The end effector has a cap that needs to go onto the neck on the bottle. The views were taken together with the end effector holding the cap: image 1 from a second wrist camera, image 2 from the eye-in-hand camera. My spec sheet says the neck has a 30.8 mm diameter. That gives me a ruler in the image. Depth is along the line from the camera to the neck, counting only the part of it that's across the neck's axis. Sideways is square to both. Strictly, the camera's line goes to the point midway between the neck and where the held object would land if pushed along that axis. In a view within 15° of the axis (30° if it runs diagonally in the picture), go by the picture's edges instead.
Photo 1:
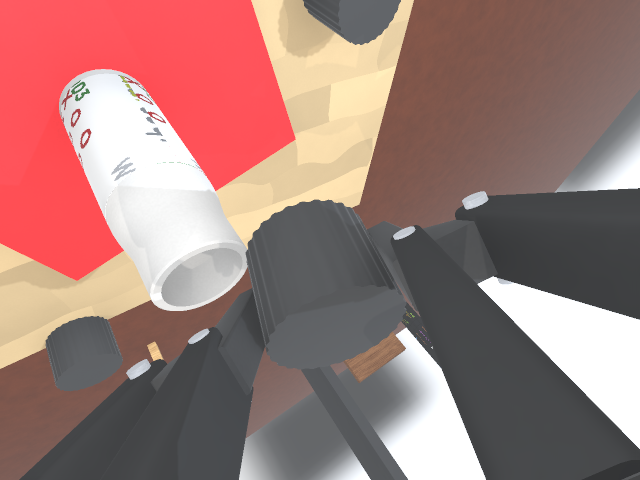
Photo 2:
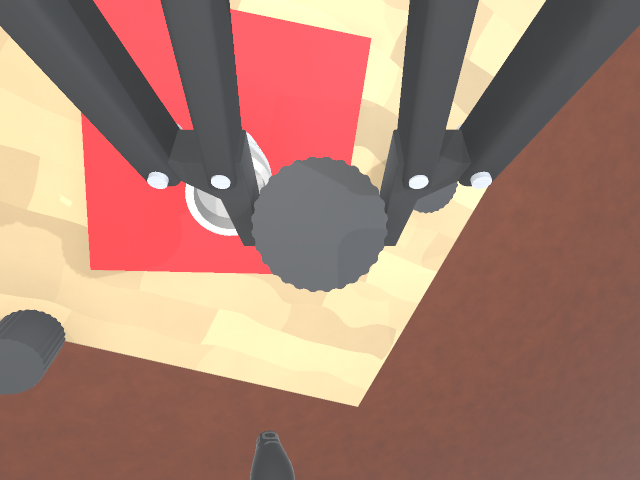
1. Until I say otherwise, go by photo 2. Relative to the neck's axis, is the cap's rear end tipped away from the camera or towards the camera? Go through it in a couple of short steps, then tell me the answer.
If it were straight, the cap would be seen about 22° from end-on
It's seen about 4° from end-on
Its rear end leans 22 - 4 = 18° towards the camera, so its leading end points away from the camera
Final answer: towards
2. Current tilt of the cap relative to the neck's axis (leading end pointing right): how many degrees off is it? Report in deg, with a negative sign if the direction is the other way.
+7
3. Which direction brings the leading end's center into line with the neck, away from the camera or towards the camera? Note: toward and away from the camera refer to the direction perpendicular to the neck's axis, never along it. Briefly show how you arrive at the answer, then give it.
Photo 2: leading end at (319, 217), neck at (231, 195)
Photo 1: leading end at (306, 246), neck at (204, 278)
Let g be the gap along the axis, d the offset away from photo 2's camera, and s the offset to the right in photo 2
s ≈ 25.0 mm
In photo 2 it looks 8.8 mm out along the axis: 0.24 g + 0.9 d - 0.38 s = 8.8
In photo 1 it looks 6.6 mm out along the axis: 0.84 g + 0.41 d - 0.35 s = 6.6
Solving: g = 9.6 mm, d = 17.8 mm
Final answer: towards
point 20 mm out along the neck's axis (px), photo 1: (234, 331)
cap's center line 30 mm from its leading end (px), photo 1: (338, 331)
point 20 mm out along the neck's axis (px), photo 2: (232, 211)
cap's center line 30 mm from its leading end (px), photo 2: (319, 225)
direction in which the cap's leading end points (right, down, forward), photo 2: [0.00, -0.11, 0.99]
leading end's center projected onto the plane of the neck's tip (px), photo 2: (313, 209)
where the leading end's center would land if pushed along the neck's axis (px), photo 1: (290, 225)
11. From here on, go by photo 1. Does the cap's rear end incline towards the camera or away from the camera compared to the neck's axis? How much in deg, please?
towards, 11°
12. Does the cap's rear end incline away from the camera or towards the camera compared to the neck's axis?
towards
